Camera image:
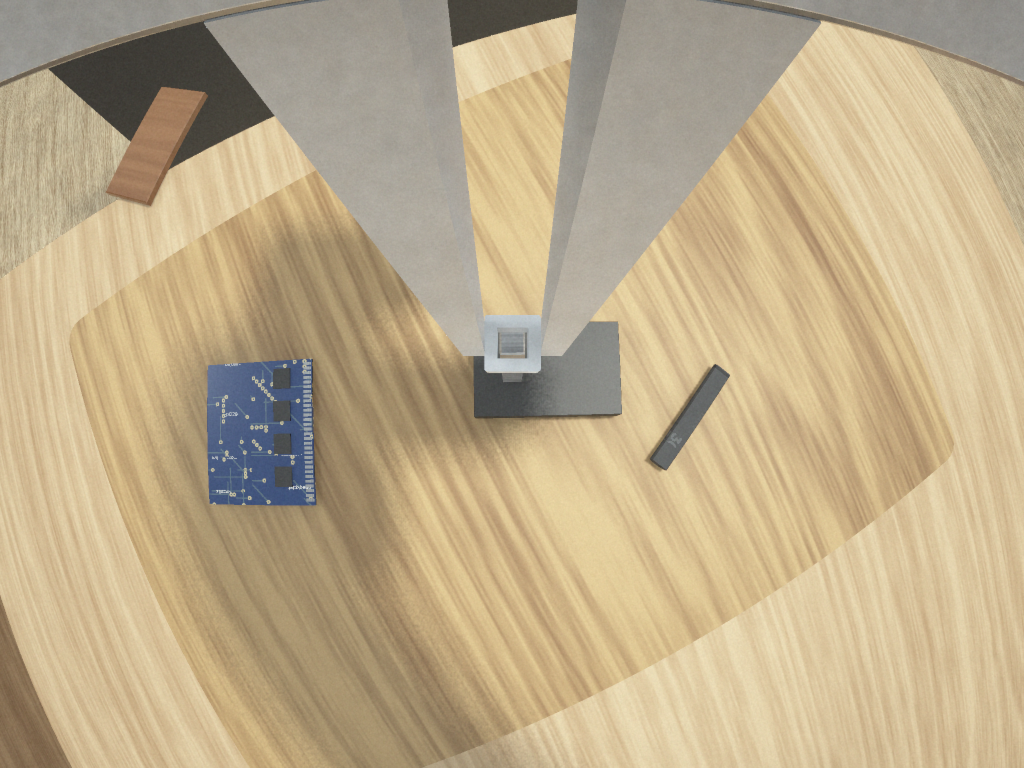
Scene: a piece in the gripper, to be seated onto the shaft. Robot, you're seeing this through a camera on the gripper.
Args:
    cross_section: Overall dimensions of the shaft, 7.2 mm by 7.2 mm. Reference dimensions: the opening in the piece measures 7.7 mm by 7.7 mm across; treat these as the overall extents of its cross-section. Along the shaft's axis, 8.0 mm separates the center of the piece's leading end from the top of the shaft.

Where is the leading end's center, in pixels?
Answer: (512, 346)
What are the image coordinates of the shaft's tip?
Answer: (512, 342)
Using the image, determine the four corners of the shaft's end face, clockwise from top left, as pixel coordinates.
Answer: (501, 331), (523, 331), (523, 352), (501, 352)
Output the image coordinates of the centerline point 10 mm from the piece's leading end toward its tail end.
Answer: (512, 343)
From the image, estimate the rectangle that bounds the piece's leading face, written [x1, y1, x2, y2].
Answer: [486, 320, 538, 372]
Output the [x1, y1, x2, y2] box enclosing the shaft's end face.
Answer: [501, 331, 523, 352]
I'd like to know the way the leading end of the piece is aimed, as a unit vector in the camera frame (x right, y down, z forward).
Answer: [0.00, 0.02, 1.00]
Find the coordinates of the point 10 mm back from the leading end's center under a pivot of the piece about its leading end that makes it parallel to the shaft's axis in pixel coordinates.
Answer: (512, 339)
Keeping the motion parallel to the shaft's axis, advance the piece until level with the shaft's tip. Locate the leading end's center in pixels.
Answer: (512, 351)
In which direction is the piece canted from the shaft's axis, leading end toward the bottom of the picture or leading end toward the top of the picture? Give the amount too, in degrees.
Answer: up, 6 degrees
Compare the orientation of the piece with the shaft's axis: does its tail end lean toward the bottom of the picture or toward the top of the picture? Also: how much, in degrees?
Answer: down, 6 degrees
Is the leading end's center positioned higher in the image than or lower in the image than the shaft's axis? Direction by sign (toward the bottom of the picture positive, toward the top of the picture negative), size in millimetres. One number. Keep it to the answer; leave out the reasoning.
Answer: 2.8
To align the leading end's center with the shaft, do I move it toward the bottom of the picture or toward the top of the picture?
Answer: up
